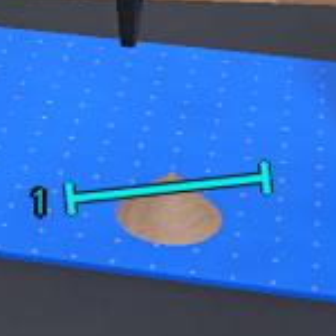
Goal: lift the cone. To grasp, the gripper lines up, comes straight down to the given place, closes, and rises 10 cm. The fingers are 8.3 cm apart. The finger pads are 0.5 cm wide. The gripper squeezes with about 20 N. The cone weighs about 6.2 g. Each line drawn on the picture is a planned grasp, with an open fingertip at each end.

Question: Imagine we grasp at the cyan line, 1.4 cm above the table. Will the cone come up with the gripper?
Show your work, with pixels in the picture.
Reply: Open fingertips: (70, 198) and (265, 177)
Way in: clear.
The fingers overlap it by 0.6 cm from their tips.
They meet a corner or a slope.
That's too steep for friction to hold.
Answer: No.
